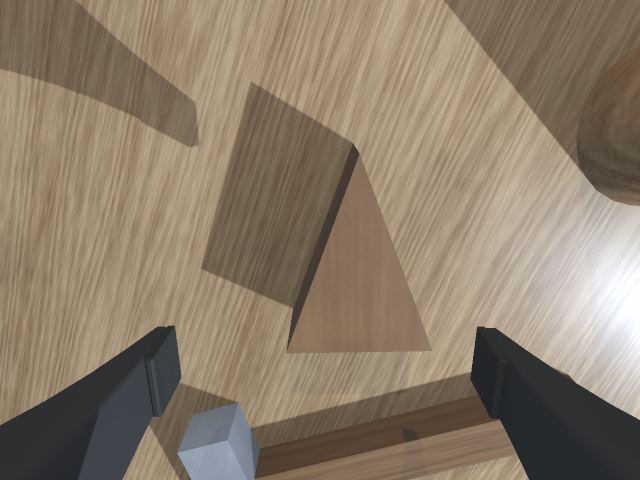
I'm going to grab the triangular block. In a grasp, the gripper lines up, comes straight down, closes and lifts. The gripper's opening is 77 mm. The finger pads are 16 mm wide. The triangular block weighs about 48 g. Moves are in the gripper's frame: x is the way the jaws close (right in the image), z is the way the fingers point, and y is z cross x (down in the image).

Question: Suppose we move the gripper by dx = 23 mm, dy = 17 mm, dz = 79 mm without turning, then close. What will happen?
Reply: It's held firmly, and lifts cleanly.
